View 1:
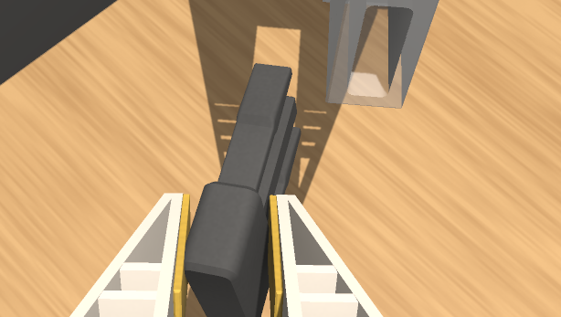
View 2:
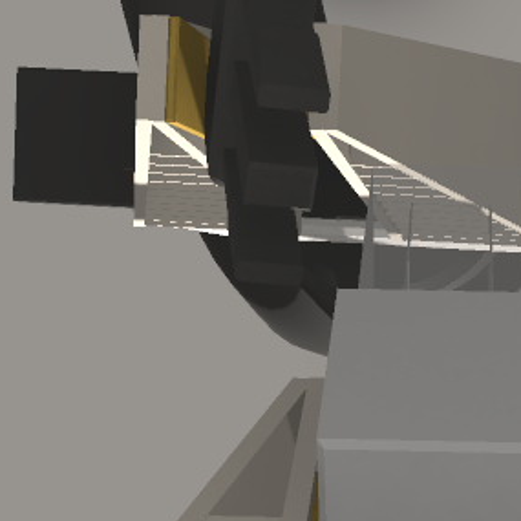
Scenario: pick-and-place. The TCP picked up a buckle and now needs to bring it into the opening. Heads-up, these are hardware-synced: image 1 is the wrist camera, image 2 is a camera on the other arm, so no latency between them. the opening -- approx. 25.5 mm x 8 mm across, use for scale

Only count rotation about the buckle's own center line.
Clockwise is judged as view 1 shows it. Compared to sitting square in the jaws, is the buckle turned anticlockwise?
Yes
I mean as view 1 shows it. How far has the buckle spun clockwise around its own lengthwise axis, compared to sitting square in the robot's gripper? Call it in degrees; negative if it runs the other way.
-10
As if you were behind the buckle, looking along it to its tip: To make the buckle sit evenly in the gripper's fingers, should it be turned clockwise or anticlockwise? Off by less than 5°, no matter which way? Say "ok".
Clockwise
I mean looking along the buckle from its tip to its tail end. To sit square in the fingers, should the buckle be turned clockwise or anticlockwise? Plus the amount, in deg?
10° anticlockwise
